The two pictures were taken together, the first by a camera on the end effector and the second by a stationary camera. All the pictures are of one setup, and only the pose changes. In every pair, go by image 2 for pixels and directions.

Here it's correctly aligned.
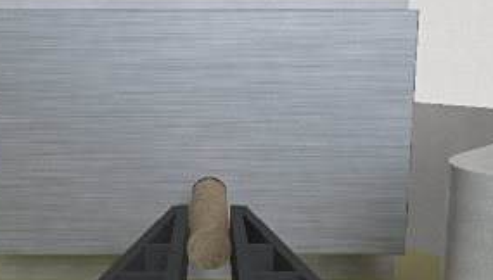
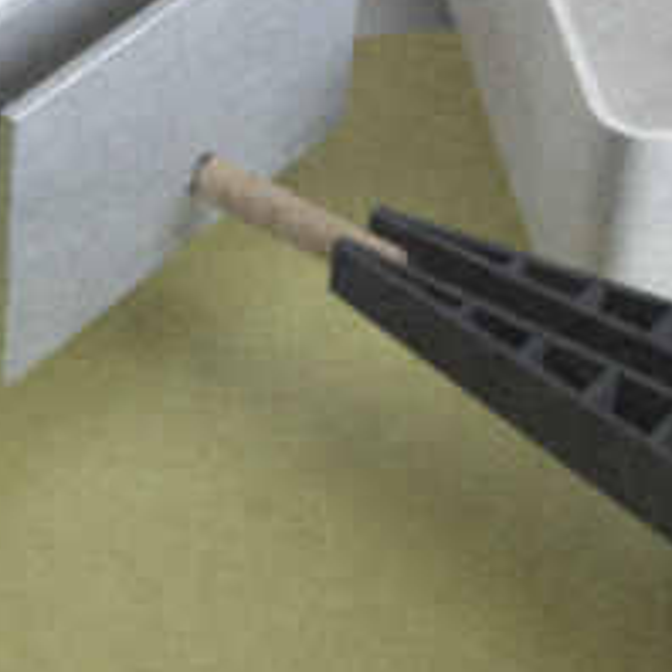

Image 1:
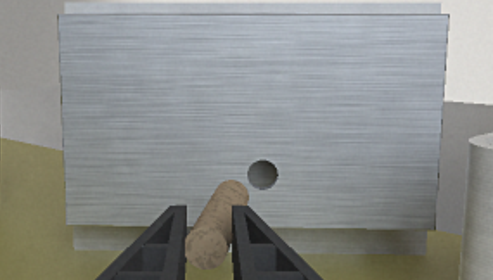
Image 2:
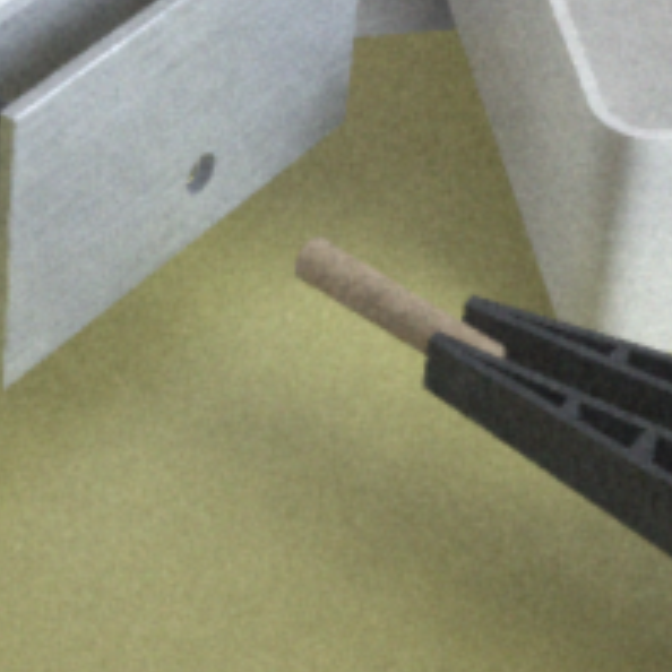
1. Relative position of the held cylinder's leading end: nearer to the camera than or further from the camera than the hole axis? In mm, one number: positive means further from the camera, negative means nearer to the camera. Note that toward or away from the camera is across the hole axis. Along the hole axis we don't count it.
-6
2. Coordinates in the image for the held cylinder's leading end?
[310, 257]
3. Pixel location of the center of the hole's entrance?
[201, 173]
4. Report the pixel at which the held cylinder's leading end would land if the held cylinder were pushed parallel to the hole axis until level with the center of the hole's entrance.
[174, 189]

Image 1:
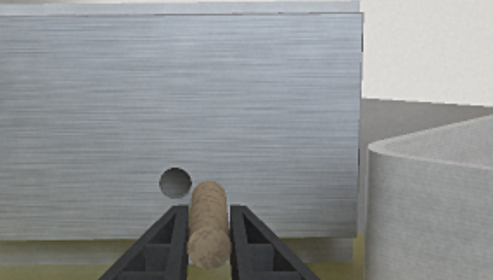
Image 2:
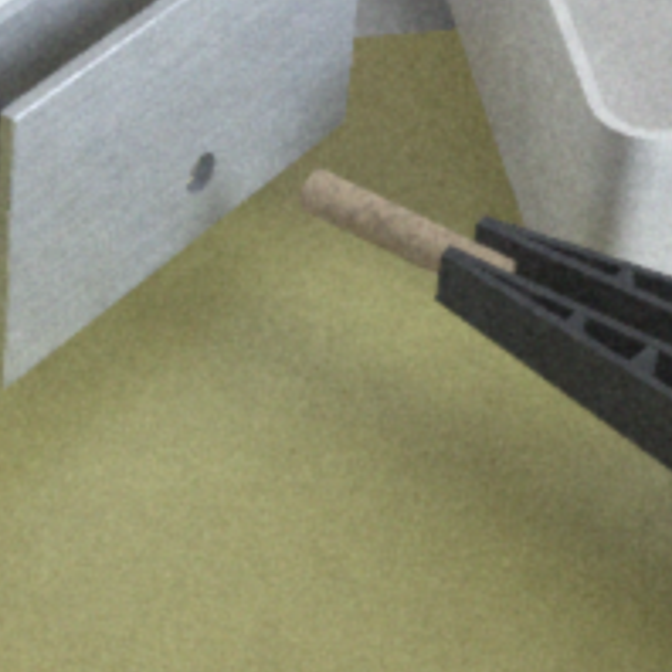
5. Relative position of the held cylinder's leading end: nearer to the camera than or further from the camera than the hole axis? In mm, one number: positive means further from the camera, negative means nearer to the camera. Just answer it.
5
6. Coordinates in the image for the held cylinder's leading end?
[312, 189]
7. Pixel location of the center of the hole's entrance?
[201, 173]
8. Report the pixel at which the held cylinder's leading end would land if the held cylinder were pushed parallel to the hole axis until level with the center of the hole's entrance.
[230, 148]

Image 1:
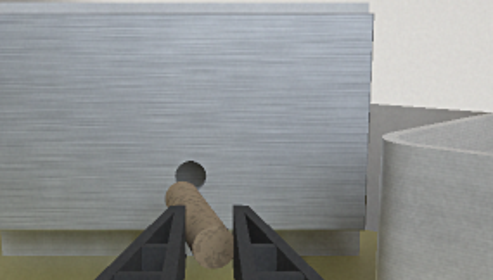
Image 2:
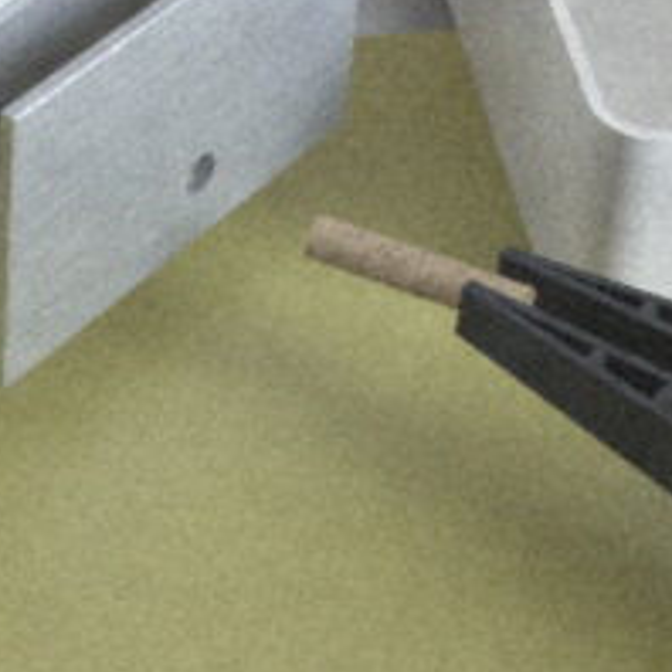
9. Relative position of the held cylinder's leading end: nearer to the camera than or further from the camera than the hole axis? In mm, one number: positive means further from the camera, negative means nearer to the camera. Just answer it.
-1
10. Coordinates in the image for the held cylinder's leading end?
[315, 236]
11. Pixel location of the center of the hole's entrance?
[201, 173]
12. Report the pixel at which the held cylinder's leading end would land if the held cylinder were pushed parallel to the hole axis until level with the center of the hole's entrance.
[196, 176]

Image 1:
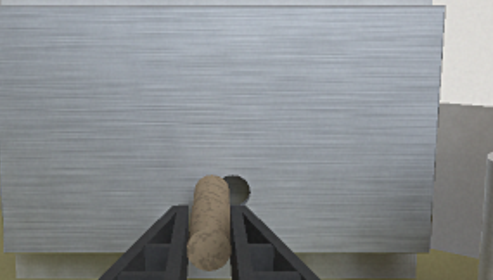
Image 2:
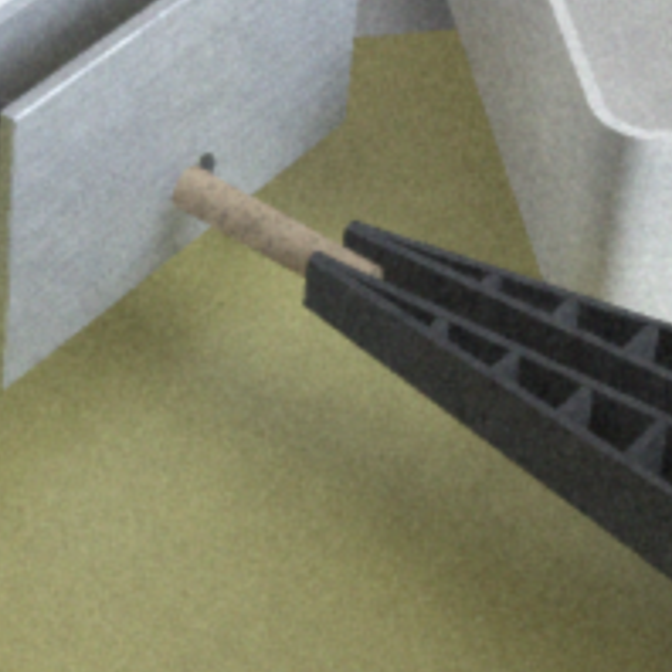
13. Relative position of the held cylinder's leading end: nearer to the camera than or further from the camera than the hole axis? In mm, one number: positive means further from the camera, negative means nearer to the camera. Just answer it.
-3
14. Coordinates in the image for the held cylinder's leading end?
[186, 186]
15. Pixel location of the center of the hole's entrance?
[201, 173]
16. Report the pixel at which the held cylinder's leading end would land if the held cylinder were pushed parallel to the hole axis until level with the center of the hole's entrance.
[184, 185]
